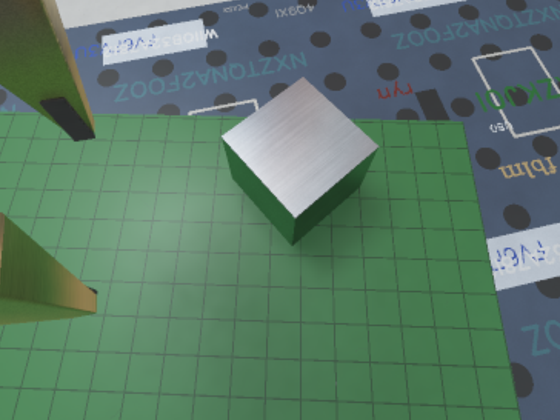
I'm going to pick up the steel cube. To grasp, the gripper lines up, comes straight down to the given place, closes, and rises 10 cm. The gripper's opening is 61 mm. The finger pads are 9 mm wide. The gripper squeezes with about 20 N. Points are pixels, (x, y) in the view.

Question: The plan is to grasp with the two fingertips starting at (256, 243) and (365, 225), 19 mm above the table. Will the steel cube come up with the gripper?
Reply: No.
